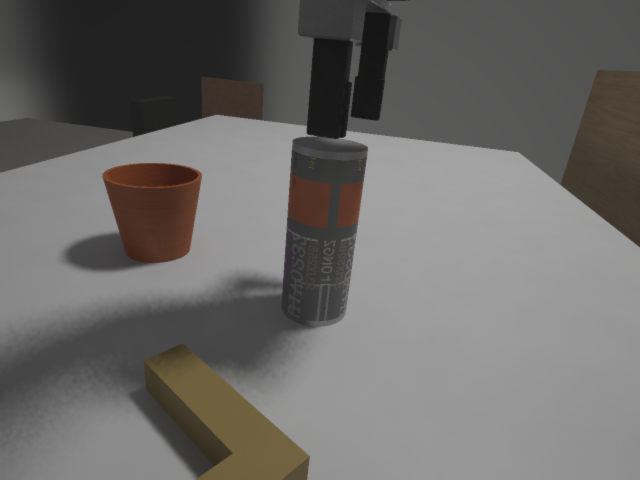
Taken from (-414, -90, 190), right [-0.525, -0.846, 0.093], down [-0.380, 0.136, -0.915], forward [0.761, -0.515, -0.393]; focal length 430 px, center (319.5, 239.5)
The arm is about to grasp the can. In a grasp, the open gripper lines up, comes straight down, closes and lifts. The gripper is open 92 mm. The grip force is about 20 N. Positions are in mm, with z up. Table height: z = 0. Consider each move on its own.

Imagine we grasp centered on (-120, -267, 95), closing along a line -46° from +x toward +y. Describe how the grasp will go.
A finger hits the can on the way in.

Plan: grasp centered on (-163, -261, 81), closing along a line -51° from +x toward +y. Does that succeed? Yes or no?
Yes

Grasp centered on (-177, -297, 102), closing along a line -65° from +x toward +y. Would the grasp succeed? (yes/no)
no

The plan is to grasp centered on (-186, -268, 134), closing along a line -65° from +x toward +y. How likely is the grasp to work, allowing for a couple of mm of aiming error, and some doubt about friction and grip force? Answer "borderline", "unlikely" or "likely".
unlikely
